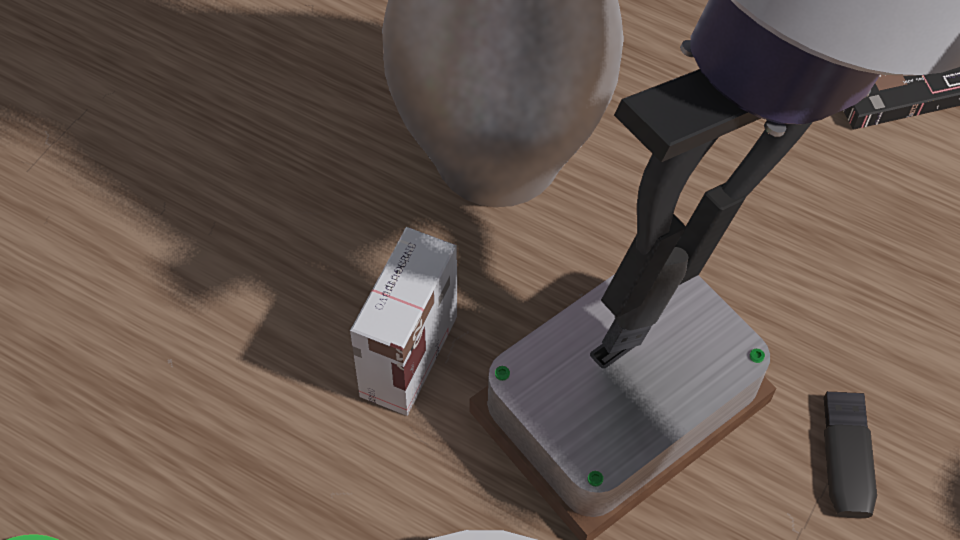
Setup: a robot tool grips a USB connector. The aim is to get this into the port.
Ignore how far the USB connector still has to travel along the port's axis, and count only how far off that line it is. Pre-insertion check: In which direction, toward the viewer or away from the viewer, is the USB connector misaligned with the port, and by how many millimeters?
Toward the viewer, 1.4 mm

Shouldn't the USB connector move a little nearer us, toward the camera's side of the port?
No

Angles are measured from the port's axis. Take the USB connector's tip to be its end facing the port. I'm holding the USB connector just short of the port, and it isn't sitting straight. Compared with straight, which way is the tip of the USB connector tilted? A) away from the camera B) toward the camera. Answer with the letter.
B

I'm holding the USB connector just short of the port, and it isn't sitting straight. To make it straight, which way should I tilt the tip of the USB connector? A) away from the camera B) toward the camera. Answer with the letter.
A

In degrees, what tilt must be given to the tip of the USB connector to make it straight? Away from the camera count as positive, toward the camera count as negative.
+14°

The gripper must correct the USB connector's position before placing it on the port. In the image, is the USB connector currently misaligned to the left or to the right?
To the right

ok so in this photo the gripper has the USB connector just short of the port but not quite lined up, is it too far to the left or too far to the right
too far to the right

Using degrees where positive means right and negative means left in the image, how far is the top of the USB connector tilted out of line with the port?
12°

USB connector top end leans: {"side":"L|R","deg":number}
{"side":"R","deg":12}

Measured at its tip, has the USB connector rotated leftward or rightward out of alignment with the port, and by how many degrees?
Leftward, 12°

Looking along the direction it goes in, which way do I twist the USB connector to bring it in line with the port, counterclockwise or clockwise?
Twist it 12° counterclockwise.

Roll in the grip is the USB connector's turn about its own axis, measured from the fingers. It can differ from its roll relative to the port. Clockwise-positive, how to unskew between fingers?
-12°
